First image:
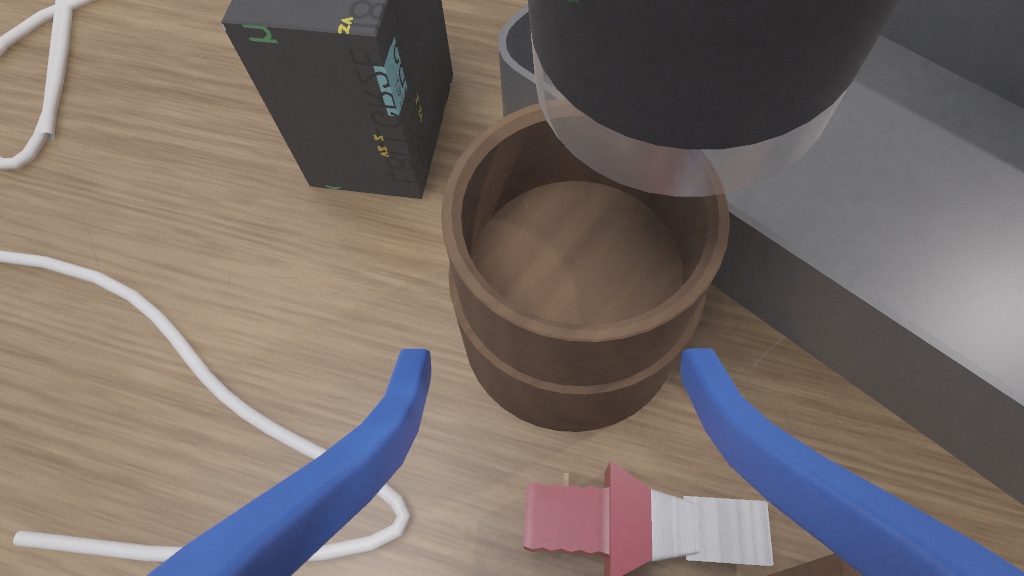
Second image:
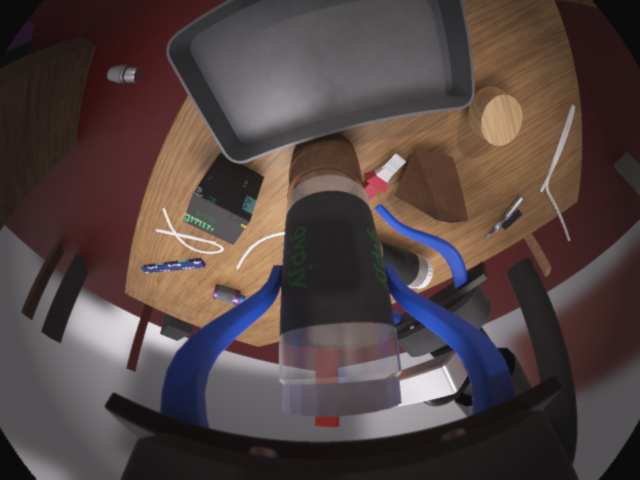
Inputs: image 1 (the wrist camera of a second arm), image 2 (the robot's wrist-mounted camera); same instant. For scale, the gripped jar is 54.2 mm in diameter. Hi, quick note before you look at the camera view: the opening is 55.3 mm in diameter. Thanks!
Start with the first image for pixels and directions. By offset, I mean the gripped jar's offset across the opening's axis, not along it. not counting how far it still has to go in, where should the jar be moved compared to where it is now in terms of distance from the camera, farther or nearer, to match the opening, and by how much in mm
nearer, 13 mm
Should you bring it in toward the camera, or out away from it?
In toward the camera
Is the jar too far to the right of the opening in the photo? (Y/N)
Y
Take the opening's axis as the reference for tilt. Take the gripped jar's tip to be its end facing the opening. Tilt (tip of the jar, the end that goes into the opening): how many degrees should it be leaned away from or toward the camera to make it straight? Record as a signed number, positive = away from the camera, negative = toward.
-5°
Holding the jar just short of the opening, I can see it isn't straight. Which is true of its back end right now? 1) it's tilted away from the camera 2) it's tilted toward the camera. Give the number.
2
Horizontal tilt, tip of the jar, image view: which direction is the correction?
Left
